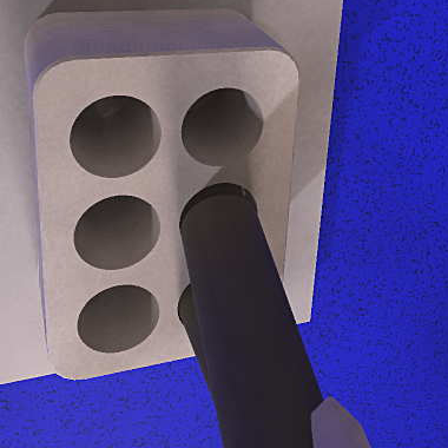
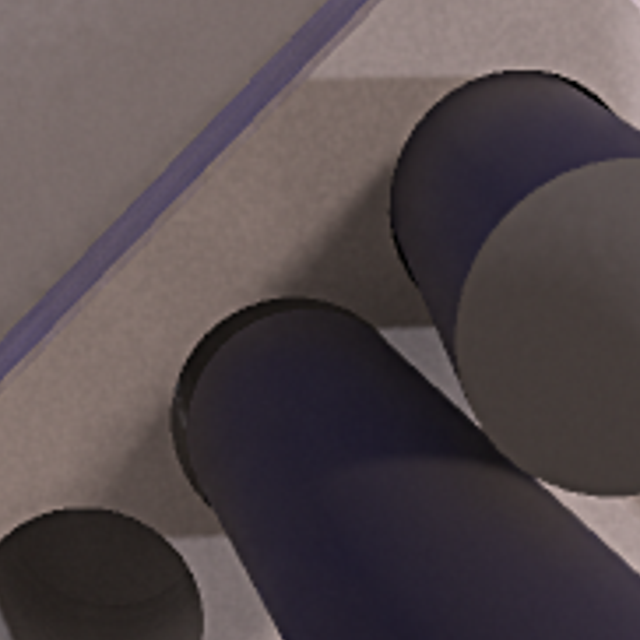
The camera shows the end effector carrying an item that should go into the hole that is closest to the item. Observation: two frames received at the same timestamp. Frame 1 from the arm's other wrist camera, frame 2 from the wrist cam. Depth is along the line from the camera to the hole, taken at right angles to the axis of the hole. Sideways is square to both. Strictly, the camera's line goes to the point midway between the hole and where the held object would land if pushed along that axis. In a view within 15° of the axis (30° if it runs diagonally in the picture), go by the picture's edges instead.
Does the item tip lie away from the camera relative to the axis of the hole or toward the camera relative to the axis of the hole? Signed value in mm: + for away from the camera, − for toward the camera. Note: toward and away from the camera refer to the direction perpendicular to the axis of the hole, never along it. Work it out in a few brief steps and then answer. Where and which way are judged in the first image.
The first image: tip at (220, 227), hole at (219, 219)
The second image: tip at (303, 428), hole at (292, 420)
Let g be the gap along the axis, d the offset away from the first image's camera, and s the offset to the right in the first image
s ≈ -1.0 mm
In the first image it looks 2.3 mm out along the axis: 0.58 g + 0.81 d = 2.3
In the second image it looks 0.9 mm out along the axis: 0.23 g - 0.89 d - 0.4 s = 0.9
Solving: g = 3.5 mm, d = 0.3 mm
Final answer: 0.3
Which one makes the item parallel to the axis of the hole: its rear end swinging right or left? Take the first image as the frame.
right
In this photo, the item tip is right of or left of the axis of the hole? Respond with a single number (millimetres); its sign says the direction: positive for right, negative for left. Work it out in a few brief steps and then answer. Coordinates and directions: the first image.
Tip at (220, 227), hole at (219, 219)
Gap along the axis ≈ 3.5 mm
Pushed straight in, it lands at (216, 221)
Its miss has a component of 3.1 px left
Scale that way ≈ 3.17 px/mm
Offset = 3.1 / 3.17 = 1.0 mm
Final answer: -1.0
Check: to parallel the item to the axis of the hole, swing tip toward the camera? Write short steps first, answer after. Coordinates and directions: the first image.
Tip at (220, 227)
50 mm back along its center line: (253, 348)
If it were straight, that would be at (276, 328)
The difference has a component of 6.8 px away from the camera
At about 2.87 px/mm, that's 6.8 / 2.87 = 2.4 mm
Its rear end leans asin(2.4 / 50) = 3° that way, so its tip points toward the camera
Final answer: no
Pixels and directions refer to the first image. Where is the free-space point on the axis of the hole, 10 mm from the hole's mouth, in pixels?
(228, 235)
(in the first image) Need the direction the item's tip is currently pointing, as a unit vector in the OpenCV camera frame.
[-0.25, -0.46, 0.85]
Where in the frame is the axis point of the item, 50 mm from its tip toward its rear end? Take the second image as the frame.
(413, 571)
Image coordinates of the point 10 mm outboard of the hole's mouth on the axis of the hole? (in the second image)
(295, 443)
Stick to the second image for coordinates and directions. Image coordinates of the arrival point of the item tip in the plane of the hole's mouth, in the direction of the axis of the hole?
(302, 420)
